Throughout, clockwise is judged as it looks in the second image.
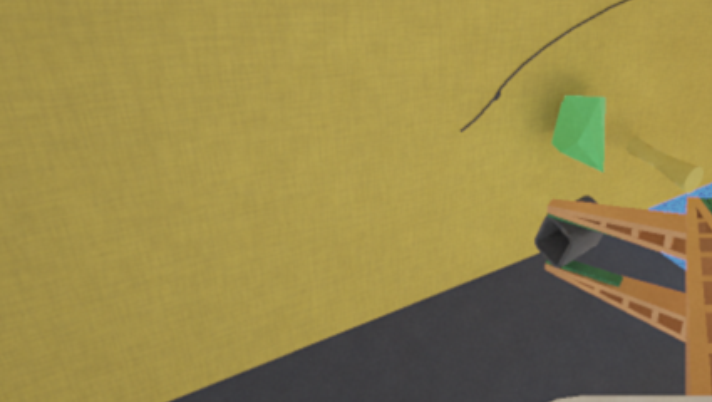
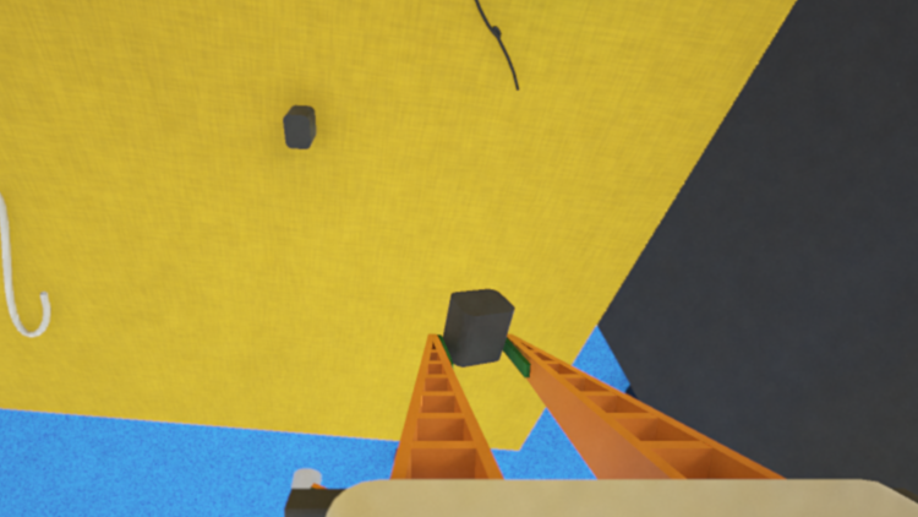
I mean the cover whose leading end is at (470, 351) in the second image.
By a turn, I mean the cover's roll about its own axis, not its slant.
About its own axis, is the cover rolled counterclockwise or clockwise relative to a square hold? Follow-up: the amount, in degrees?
19° counterclockwise
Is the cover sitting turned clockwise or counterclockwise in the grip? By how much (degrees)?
19° counterclockwise
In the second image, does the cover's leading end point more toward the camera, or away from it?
away
